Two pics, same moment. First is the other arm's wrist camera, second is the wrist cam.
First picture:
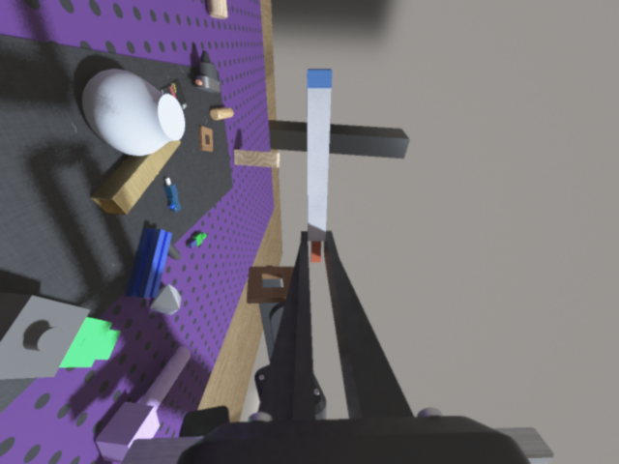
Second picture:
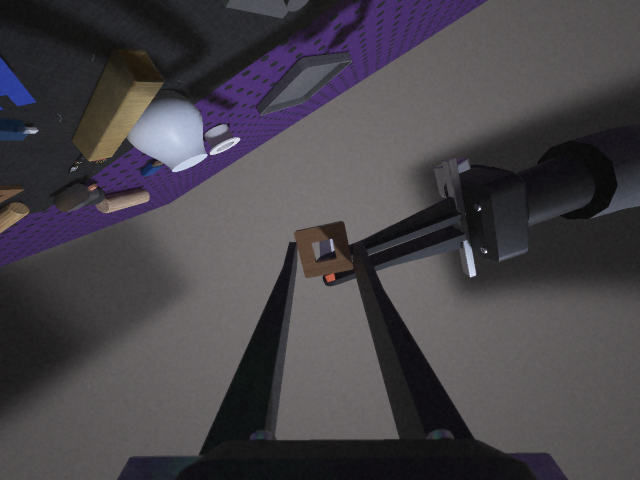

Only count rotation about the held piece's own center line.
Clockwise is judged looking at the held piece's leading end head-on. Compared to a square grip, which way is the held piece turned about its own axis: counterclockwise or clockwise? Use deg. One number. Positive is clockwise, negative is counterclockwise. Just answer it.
14
